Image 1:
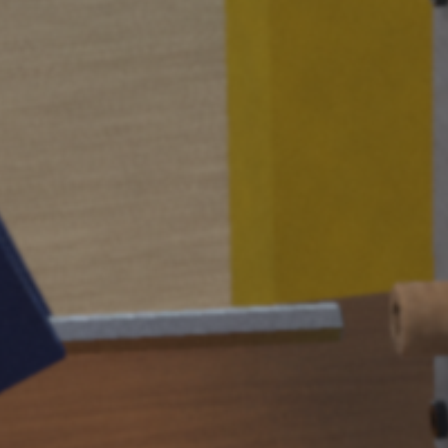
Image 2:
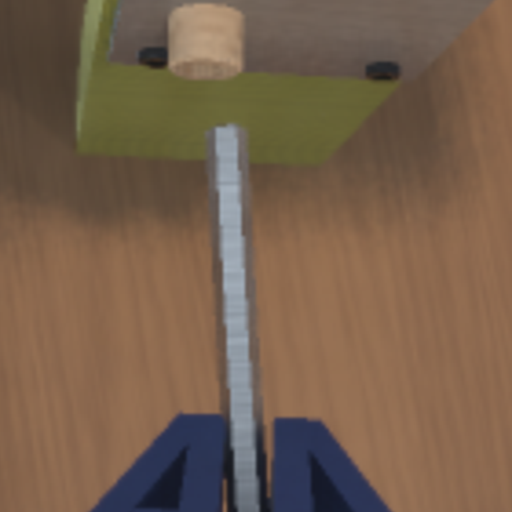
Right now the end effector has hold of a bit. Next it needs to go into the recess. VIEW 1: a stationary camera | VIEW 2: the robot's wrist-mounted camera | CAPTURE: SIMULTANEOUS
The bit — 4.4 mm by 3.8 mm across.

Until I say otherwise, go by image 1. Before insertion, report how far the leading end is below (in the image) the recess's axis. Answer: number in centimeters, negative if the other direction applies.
0.0
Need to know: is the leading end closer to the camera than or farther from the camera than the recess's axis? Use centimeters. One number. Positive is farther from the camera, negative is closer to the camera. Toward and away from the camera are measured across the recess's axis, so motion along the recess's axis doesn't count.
-0.2
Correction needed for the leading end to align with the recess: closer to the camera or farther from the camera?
Farther
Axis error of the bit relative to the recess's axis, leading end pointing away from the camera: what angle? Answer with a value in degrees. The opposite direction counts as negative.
4
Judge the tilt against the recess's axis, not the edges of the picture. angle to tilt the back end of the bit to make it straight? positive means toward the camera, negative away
-4°
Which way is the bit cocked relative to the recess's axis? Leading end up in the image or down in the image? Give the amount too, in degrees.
0°
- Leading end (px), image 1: [340, 322]
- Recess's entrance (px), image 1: [397, 320]
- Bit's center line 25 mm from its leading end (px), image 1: [116, 333]
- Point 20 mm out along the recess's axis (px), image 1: [217, 329]
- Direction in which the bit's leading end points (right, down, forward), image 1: [1.00, -0.05, 0.02]
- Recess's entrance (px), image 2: [205, 70]
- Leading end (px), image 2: [225, 128]
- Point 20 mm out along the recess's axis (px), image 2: [201, 249]
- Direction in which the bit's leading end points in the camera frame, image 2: [-0.07, -0.95, 0.31]
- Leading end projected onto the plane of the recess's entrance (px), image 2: [226, 69]
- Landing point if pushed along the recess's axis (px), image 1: [401, 319]
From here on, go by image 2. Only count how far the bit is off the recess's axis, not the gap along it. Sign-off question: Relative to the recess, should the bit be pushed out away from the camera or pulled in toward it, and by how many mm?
Out away from the camera, 1 mm
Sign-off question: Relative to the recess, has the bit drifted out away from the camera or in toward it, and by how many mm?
In toward the camera, 1 mm
